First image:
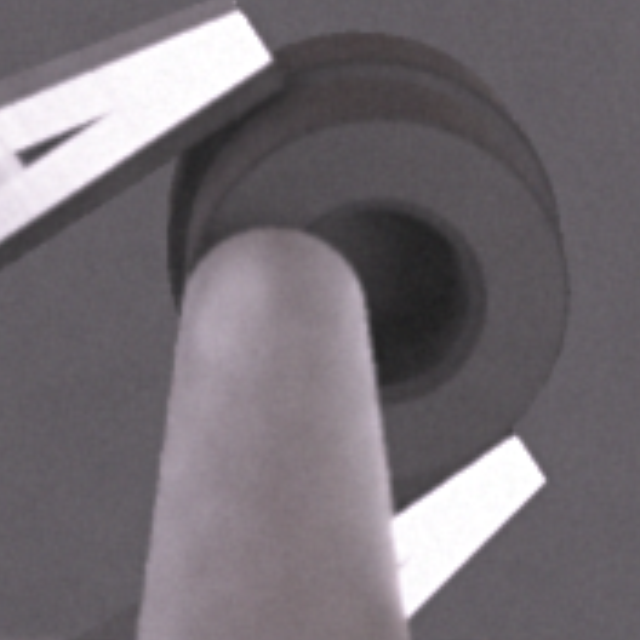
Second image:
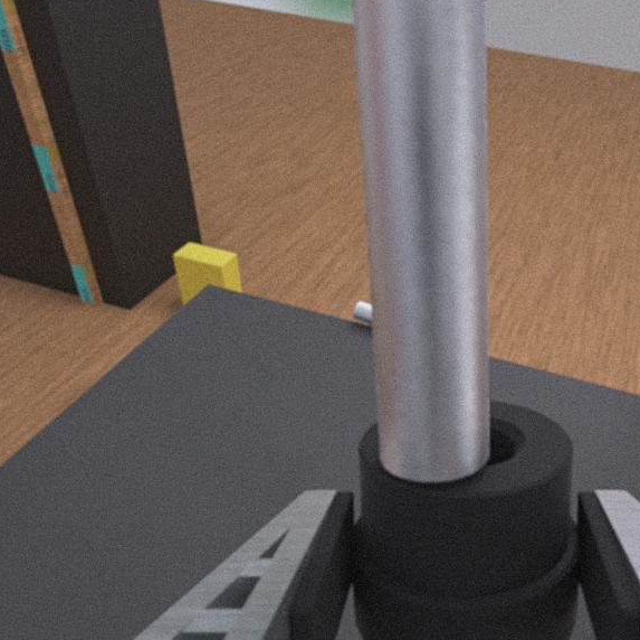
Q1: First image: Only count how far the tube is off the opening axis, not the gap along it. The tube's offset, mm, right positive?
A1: -7 mm
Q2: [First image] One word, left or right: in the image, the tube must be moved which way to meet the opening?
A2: right
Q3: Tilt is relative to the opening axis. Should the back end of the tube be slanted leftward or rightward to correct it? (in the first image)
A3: It should be slanted rightward.
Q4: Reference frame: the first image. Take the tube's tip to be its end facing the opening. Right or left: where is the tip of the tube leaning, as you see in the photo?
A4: right
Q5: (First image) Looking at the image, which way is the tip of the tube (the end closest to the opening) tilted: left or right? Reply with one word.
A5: right
